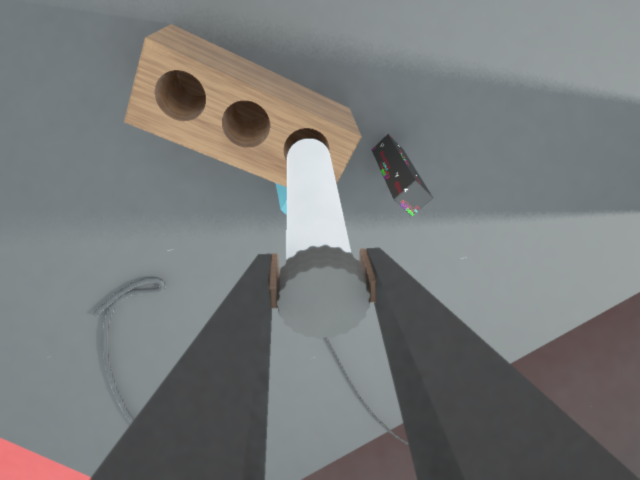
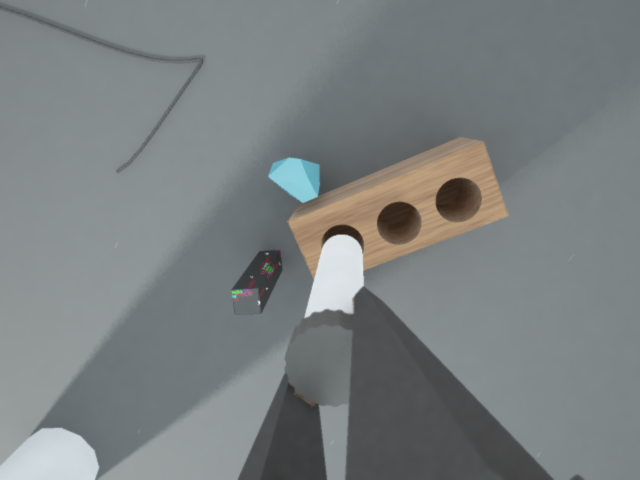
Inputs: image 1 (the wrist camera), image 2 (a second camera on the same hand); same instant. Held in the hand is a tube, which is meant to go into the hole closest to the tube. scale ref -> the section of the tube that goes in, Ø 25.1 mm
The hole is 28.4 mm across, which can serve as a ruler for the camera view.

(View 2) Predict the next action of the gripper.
It's lined up and straight, so slide it straight in.
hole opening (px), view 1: [306, 150]
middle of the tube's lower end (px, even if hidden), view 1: [308, 159]
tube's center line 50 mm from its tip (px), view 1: [312, 197]
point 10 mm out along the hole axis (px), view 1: [307, 156]
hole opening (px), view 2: [342, 245]
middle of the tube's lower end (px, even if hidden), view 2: [341, 253]
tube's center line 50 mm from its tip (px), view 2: [338, 282]
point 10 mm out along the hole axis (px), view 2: [342, 249]
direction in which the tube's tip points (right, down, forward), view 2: [0.08, -0.27, 0.96]
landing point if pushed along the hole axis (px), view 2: [342, 246]
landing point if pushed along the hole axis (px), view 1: [307, 149]
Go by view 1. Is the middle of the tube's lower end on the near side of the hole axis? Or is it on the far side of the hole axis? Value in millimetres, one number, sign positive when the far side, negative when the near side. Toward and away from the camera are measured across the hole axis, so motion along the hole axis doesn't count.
-1
